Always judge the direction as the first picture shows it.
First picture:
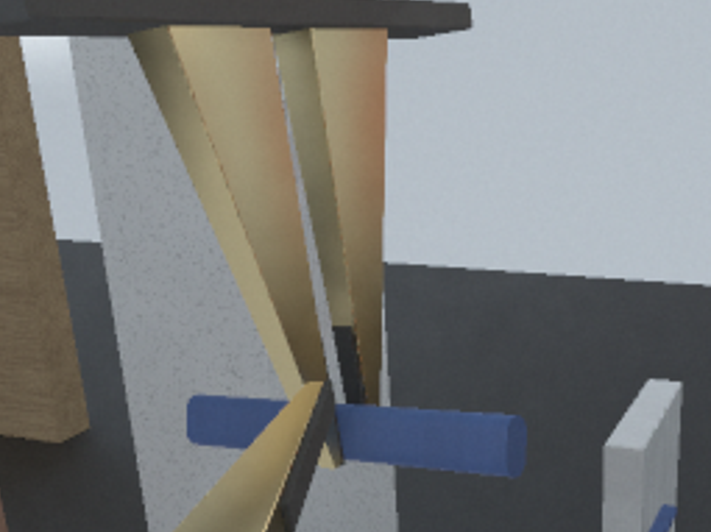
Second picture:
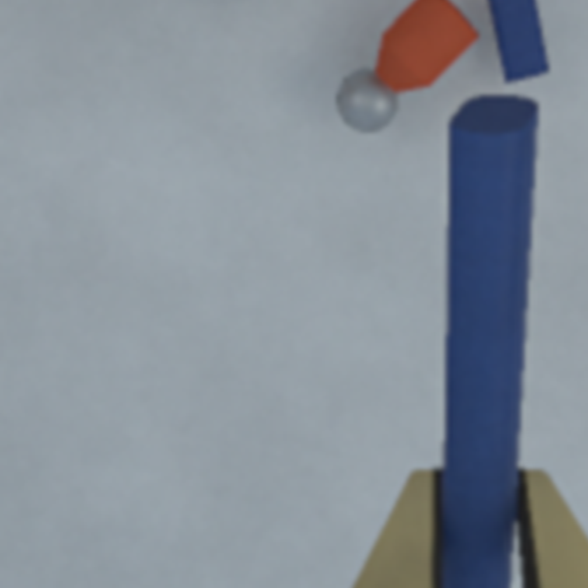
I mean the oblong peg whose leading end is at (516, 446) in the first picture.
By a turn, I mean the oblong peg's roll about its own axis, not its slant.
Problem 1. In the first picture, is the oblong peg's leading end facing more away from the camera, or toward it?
Toward
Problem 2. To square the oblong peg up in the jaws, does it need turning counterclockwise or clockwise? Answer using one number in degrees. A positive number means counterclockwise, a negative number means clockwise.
15
